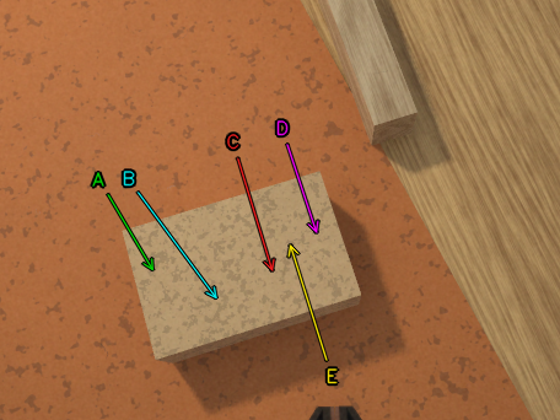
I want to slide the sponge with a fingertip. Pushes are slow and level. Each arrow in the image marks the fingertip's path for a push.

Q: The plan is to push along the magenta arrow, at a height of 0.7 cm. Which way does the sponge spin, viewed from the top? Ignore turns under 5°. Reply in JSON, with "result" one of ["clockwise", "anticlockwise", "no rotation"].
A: {"result": "clockwise"}
